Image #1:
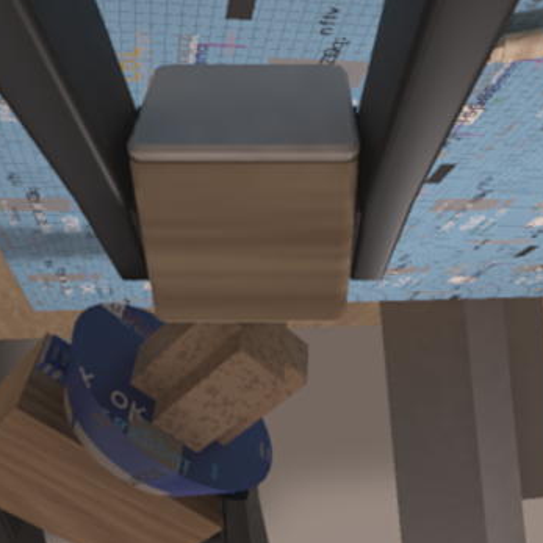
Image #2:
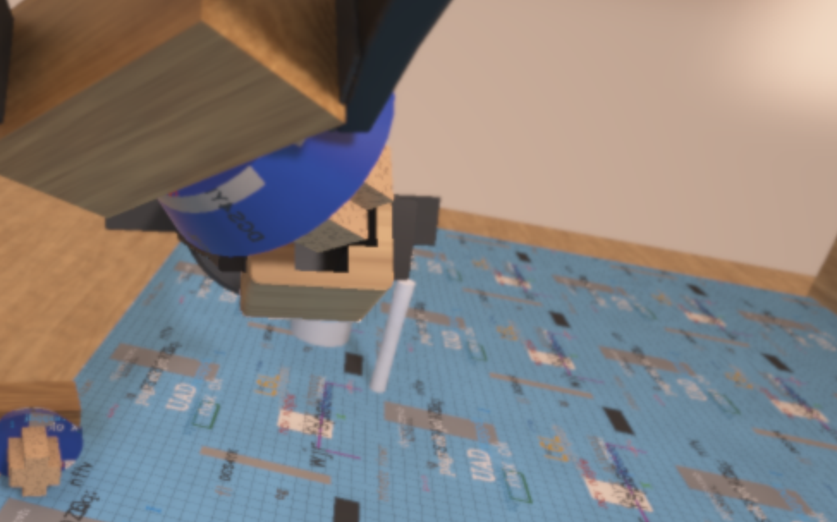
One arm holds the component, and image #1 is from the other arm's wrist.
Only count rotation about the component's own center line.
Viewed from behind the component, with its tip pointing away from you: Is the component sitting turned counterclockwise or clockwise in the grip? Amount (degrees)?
0°
